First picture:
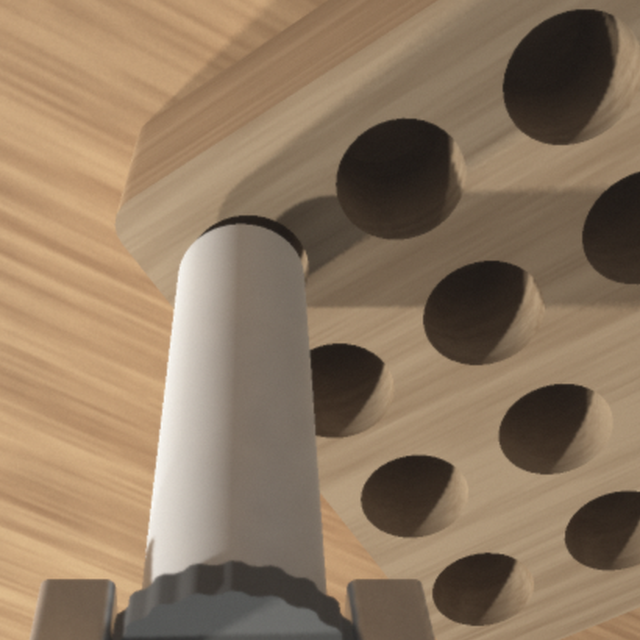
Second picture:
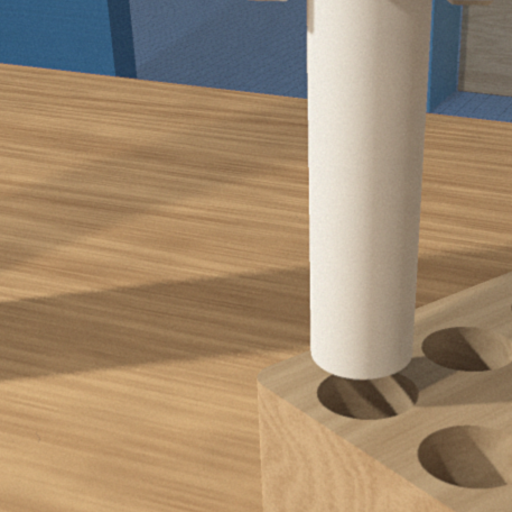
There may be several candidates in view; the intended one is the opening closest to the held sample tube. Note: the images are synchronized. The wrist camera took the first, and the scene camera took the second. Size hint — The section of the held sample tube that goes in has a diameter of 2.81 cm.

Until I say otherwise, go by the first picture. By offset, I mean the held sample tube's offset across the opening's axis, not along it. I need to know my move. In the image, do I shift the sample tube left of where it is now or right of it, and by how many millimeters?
Right of it, 1.4 mm

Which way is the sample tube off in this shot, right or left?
It's off to the left.

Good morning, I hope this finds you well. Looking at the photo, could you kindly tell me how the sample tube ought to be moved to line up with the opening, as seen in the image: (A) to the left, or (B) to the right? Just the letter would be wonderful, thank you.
B

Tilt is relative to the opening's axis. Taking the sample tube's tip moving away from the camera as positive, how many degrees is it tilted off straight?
-4°

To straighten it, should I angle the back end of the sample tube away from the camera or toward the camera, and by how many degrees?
Toward the camera, 4 degrees

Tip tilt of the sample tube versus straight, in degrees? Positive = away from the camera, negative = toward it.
-4°

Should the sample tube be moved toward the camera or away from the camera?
away from the camera
